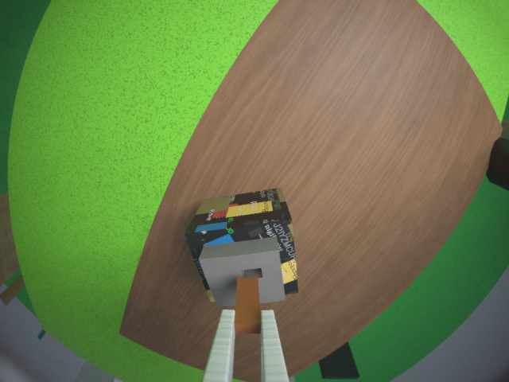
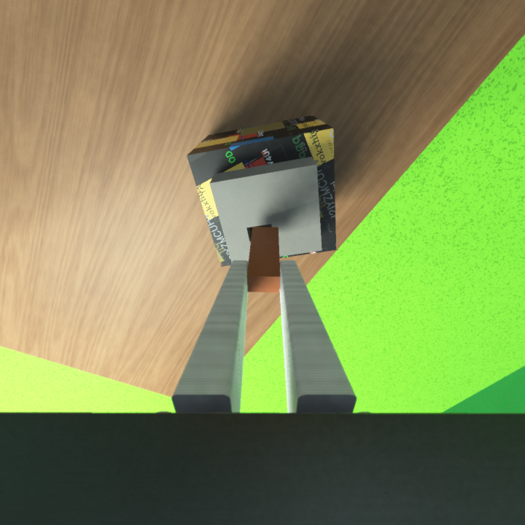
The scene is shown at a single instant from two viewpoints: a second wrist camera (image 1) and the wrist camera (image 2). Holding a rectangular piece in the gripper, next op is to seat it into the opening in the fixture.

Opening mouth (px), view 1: (252, 274)
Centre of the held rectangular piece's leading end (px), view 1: (247, 282)
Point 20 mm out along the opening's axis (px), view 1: (251, 296)
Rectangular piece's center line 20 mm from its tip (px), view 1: (247, 305)
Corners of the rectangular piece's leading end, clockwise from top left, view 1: (237, 277), (258, 277), (258, 287), (237, 287)
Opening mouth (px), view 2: (260, 233)
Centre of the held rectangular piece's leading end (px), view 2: (265, 234)
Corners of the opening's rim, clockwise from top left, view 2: (246, 227), (271, 223), (273, 238), (249, 241)
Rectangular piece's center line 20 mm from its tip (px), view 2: (264, 257)
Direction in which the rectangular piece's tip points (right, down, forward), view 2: [0.03, -0.60, 0.80]
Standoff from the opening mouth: 0.57 cm
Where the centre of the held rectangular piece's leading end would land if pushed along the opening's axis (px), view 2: (265, 228)
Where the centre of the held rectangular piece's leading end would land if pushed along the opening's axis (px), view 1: (248, 276)
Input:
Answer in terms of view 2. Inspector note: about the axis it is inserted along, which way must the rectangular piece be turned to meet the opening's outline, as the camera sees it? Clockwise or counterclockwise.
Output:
counterclockwise
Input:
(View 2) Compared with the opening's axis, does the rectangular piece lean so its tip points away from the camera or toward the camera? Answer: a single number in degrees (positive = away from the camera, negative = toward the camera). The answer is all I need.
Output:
-3.7
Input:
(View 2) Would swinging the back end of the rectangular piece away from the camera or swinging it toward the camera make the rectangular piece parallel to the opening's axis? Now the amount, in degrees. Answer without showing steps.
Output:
3.7 degrees toward
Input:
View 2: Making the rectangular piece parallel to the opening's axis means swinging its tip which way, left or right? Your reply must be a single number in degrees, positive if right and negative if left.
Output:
-1.6
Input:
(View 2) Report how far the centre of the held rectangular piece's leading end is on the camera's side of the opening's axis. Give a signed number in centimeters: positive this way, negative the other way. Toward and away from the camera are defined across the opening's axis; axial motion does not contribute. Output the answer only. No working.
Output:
+0.23
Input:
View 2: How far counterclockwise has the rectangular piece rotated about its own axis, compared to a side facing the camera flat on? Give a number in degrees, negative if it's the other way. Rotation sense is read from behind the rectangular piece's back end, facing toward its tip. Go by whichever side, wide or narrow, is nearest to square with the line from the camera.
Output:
+1.6
